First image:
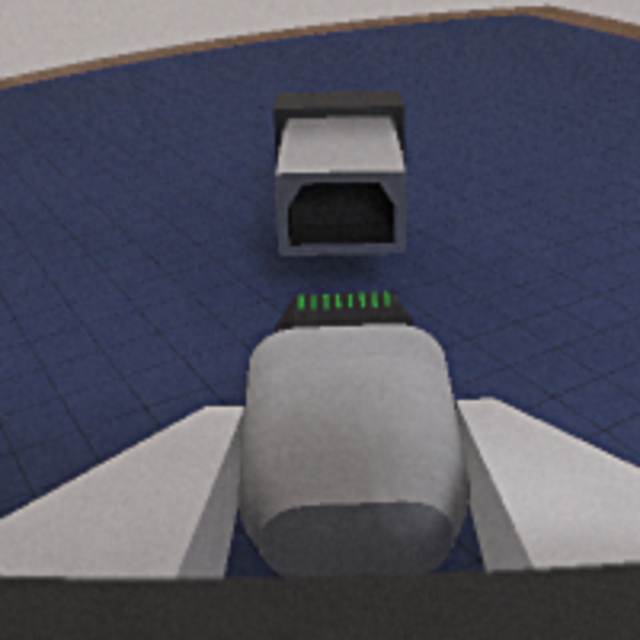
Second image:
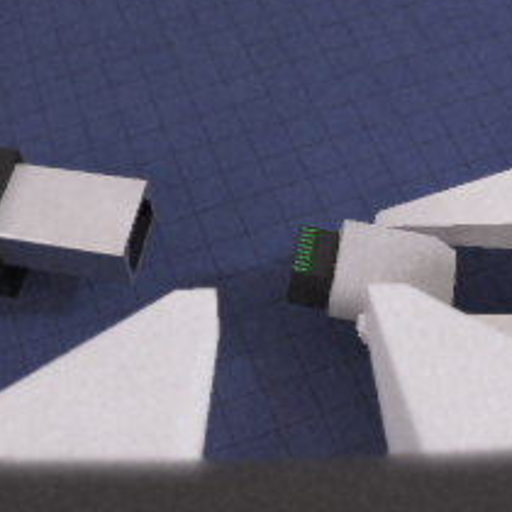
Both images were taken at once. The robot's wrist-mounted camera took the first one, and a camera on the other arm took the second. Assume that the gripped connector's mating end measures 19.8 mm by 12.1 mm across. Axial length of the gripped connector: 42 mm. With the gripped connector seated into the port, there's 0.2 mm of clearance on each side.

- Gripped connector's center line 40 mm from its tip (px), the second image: [443, 287]
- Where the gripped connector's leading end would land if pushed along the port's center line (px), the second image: [140, 235]
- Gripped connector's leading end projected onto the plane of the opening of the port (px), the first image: [341, 220]
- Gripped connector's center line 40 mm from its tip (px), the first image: [356, 533]
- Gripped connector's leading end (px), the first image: [344, 328]

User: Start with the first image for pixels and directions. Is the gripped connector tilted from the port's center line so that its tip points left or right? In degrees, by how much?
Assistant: Left, 1 deg
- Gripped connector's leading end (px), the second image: [294, 259]

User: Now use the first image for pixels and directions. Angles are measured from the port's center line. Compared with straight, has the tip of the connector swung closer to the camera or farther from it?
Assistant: closer

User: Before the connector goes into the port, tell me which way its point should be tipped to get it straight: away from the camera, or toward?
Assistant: Away
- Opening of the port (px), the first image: [341, 213]
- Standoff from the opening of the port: 4.2 cm
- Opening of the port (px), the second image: [140, 233]
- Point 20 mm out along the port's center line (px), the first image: [342, 257]
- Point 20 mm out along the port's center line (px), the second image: [212, 244]
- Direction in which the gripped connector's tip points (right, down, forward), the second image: [-0.98, -0.19, 0.02]

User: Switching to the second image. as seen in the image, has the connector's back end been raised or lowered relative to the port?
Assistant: it's been lowered.

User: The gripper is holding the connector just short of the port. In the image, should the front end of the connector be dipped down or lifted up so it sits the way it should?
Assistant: down
